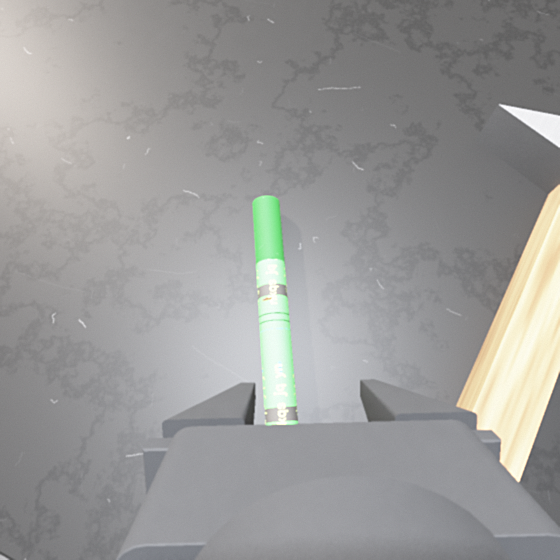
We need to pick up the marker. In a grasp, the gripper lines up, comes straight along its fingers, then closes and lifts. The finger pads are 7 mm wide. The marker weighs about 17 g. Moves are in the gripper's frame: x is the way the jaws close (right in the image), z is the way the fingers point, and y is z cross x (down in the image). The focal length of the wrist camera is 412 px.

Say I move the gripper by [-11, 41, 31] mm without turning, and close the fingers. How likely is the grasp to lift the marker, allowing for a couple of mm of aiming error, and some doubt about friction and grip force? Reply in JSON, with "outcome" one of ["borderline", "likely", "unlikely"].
{"outcome": "likely"}

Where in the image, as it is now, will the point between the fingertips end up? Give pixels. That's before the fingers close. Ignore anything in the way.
[282, 442]
